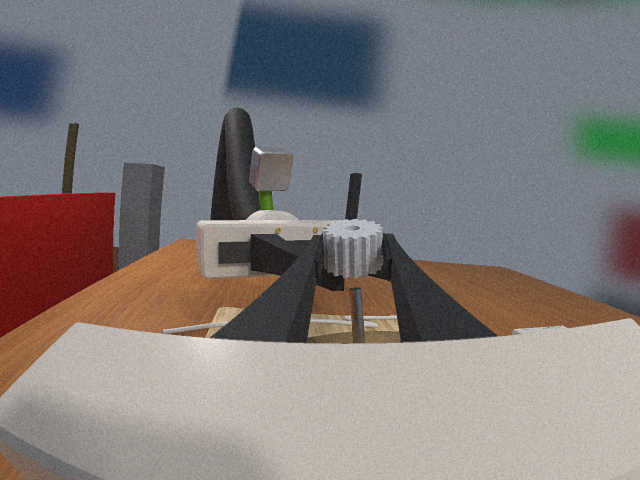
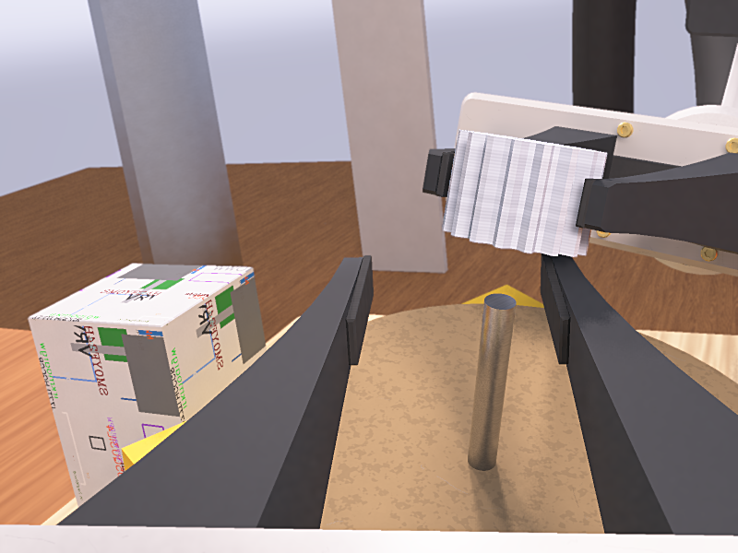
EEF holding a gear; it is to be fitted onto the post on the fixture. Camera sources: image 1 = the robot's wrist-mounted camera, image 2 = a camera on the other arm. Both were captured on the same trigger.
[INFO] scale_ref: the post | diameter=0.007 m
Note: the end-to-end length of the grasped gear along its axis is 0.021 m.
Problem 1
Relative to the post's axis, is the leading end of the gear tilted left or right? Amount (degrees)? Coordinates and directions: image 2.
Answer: left, 4 degrees

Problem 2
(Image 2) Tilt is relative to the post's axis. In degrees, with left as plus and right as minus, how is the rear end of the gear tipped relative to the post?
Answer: -4°

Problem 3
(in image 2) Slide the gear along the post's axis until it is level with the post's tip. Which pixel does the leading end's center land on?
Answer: [506, 294]

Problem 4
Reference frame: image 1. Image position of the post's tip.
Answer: [354, 288]

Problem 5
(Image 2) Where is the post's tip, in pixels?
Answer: [500, 301]

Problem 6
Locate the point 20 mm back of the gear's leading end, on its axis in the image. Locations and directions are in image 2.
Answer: [530, 146]

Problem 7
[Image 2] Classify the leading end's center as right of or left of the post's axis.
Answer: right

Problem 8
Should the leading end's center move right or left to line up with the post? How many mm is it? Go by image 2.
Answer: left, 1.3 mm

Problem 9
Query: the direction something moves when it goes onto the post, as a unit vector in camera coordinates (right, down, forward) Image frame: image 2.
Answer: [-0.03, 0.88, 0.48]

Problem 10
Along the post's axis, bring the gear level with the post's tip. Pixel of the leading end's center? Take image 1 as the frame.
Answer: [355, 290]

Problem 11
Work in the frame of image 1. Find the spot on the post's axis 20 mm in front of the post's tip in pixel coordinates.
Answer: [351, 253]

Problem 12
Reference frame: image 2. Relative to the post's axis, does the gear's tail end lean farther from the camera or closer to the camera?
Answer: farther

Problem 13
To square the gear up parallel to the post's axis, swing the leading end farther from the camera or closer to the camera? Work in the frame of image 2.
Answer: farther

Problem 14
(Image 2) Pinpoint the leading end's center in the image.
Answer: [513, 239]

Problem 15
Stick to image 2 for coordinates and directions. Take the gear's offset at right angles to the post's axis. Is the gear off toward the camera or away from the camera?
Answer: away from the camera

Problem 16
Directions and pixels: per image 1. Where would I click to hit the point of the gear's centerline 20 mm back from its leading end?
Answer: [352, 230]

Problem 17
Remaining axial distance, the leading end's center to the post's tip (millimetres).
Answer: 13.7 mm

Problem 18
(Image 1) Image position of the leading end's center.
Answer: [353, 265]
